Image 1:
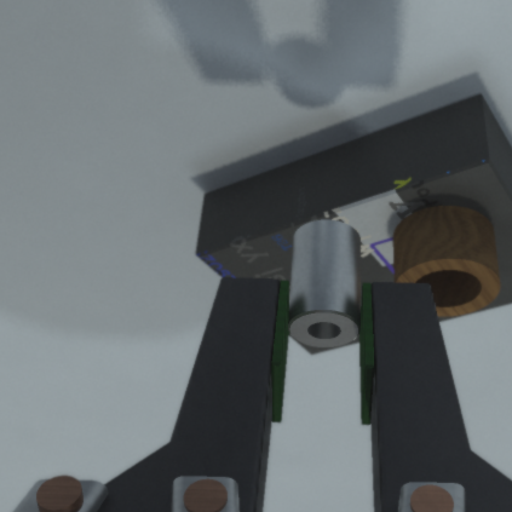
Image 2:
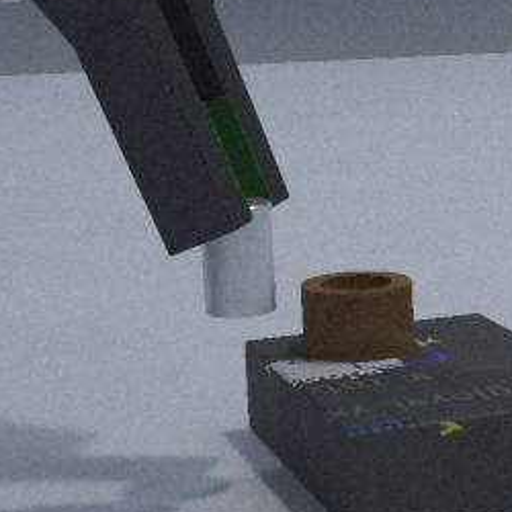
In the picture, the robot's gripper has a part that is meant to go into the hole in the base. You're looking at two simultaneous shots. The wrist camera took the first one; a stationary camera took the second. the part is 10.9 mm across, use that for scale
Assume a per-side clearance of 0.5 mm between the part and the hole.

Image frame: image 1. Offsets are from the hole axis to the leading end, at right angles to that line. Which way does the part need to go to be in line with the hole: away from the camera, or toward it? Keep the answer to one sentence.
It needs to go away from the camera.

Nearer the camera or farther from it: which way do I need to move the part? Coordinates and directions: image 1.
Farther from it.

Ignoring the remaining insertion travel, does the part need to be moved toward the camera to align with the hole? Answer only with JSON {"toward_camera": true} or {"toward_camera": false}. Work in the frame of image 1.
{"toward_camera": false}

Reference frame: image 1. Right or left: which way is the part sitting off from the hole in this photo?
left

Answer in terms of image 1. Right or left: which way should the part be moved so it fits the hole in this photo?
right
